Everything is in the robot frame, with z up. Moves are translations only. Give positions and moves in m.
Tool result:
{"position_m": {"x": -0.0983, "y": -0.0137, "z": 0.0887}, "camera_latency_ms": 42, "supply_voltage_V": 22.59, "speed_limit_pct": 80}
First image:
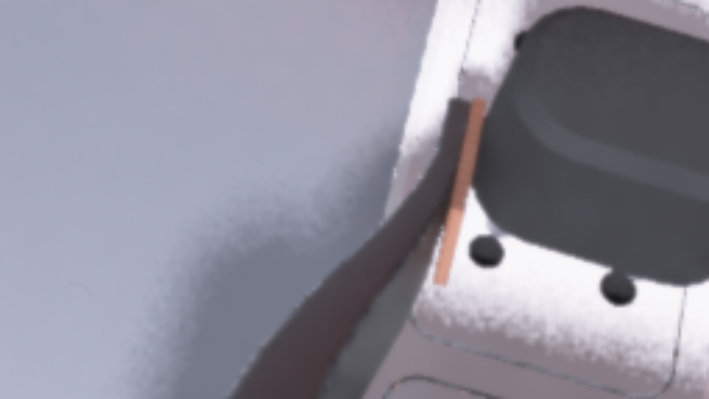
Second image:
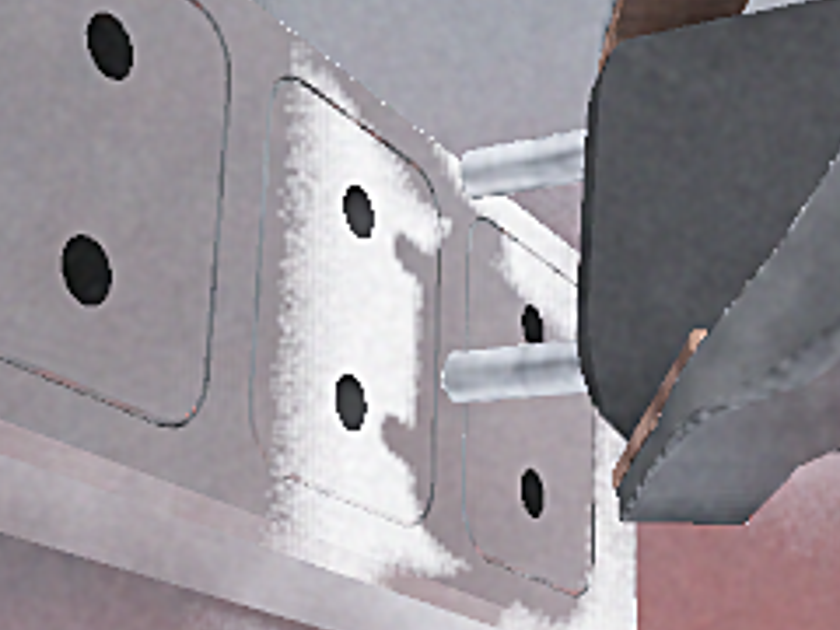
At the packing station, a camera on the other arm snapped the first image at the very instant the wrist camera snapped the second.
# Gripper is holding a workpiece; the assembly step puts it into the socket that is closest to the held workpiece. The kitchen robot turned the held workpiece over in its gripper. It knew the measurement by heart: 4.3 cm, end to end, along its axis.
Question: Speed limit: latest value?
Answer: 80%
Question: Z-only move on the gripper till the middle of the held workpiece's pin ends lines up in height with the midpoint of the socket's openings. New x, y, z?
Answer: {"x": -0.0983, "y": -0.0137, "z": 0.0762}
